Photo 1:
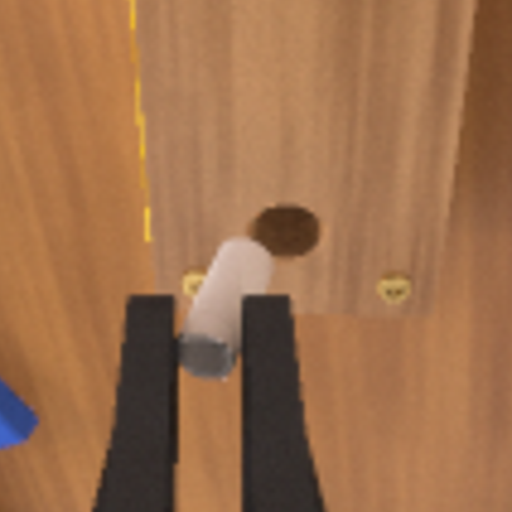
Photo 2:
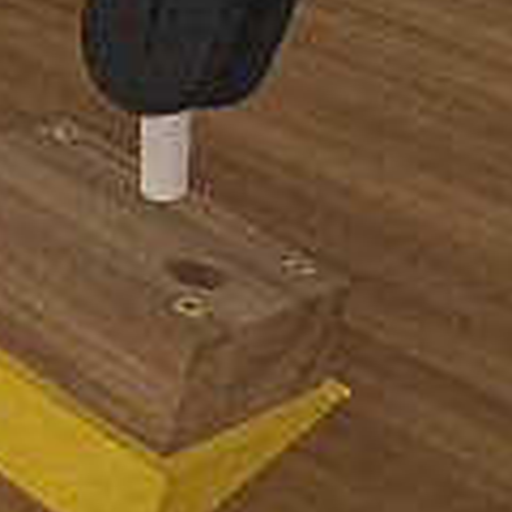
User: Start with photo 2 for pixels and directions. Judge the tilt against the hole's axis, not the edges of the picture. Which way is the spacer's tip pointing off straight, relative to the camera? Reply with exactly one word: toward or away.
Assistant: away

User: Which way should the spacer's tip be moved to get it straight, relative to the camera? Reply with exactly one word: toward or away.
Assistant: toward

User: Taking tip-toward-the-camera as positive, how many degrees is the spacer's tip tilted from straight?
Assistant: -10 degrees

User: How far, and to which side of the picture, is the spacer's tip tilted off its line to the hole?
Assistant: 10° to the right

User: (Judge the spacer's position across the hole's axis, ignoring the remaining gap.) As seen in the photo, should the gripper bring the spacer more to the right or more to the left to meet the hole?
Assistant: It should bring it more to the right.
